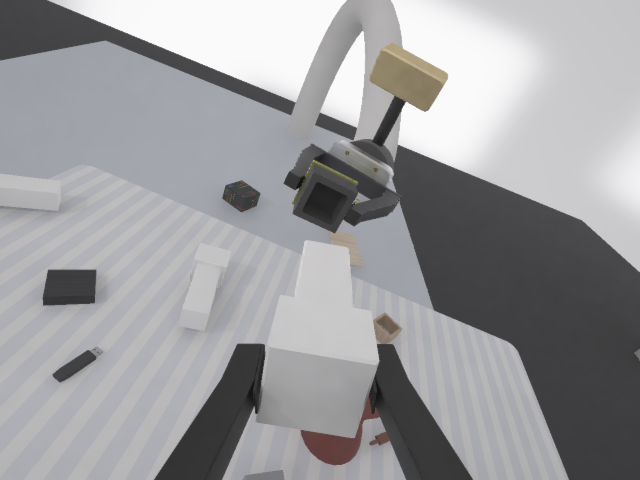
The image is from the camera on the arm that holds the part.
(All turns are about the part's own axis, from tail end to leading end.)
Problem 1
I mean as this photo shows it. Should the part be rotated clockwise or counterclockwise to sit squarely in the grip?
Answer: Counterclockwise
